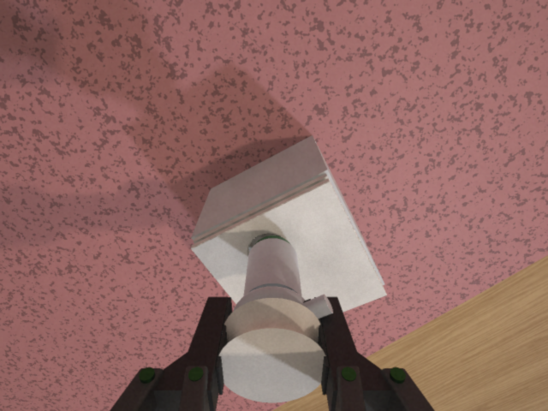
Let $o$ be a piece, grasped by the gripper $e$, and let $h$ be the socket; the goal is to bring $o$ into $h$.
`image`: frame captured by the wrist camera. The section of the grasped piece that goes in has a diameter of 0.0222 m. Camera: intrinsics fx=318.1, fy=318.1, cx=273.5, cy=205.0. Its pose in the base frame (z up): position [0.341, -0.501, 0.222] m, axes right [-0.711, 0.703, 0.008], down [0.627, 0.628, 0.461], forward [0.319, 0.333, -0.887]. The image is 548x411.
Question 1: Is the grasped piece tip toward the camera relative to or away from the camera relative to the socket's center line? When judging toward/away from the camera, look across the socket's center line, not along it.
toward
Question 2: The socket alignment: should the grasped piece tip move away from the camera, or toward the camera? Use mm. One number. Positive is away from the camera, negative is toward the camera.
2
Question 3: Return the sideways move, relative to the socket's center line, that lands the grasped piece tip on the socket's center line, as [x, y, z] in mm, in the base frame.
[2.9, -0.3, 0.0]
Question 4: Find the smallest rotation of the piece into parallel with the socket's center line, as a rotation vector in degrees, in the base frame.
[-1, 1, 0]
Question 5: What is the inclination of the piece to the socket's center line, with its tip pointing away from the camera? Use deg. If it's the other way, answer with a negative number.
1
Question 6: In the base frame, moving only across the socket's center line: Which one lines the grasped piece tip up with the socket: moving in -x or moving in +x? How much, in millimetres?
+x, 3 mm
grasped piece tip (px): (272, 252)
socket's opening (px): (268, 251)
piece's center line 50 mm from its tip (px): (272, 323)
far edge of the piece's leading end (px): (272, 267)
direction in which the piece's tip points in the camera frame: [0.00, -0.44, 0.90]
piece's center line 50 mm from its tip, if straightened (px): (273, 325)
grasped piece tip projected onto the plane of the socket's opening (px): (272, 249)
